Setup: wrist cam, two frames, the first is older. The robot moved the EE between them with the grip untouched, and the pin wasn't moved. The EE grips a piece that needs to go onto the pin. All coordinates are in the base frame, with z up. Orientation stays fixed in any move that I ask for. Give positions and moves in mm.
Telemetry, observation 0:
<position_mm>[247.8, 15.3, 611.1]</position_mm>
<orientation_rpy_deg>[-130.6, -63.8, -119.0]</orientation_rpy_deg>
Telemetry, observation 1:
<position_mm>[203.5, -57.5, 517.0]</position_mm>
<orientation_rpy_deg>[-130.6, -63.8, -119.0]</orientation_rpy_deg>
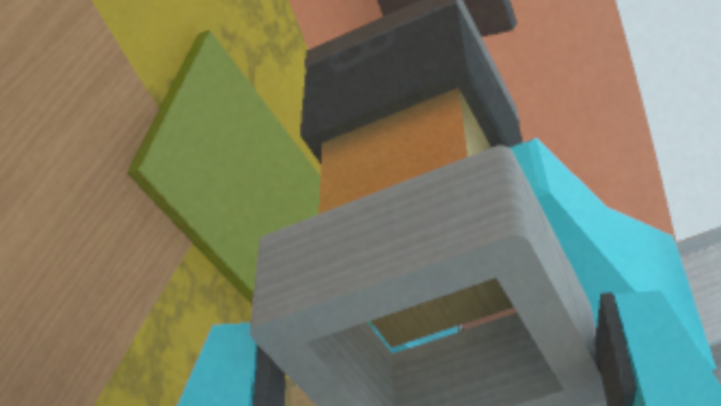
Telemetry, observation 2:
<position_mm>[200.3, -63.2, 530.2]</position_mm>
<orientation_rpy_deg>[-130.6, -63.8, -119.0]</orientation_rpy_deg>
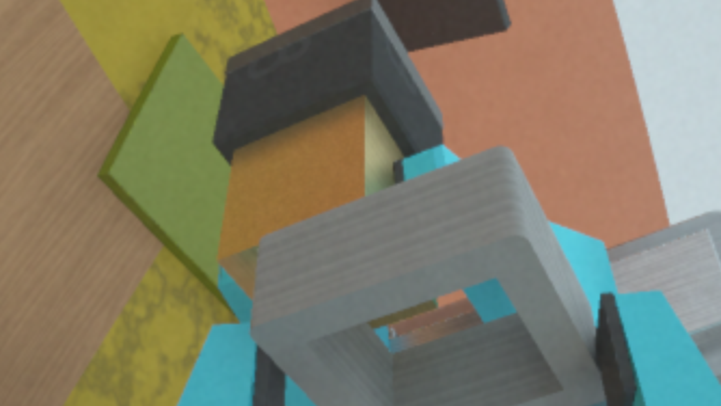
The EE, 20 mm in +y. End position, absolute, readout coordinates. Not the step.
[200.3, -43.2, 530.2]

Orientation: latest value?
[-130.6, -63.8, -119.0]
